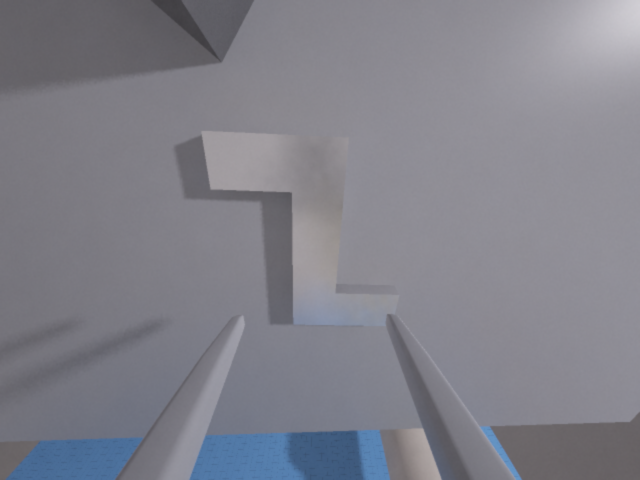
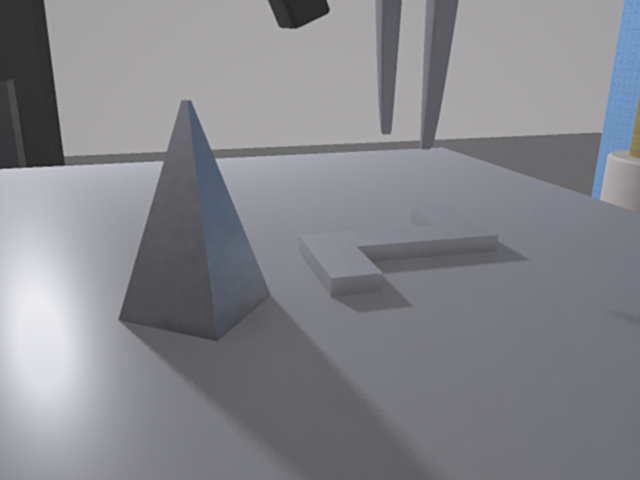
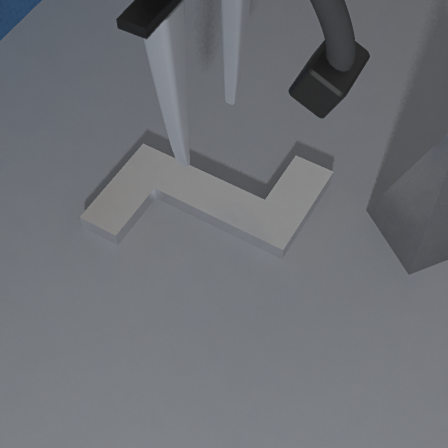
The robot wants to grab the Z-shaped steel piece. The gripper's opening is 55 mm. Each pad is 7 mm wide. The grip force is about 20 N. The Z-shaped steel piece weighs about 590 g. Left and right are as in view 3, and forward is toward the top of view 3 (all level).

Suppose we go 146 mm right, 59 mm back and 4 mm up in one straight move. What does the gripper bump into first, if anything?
The steel pyramid
